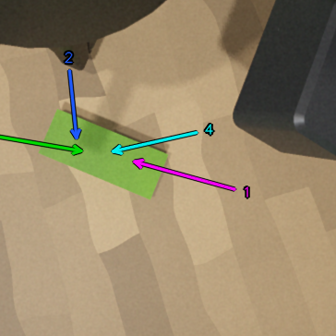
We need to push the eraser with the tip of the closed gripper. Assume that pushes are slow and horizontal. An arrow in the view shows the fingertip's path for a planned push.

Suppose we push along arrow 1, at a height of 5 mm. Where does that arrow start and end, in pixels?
From [234, 189] to [134, 161]

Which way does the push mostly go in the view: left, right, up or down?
left

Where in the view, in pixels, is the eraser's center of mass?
[103, 154]

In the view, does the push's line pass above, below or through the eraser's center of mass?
Through it

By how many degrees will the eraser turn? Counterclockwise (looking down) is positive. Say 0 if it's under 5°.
0
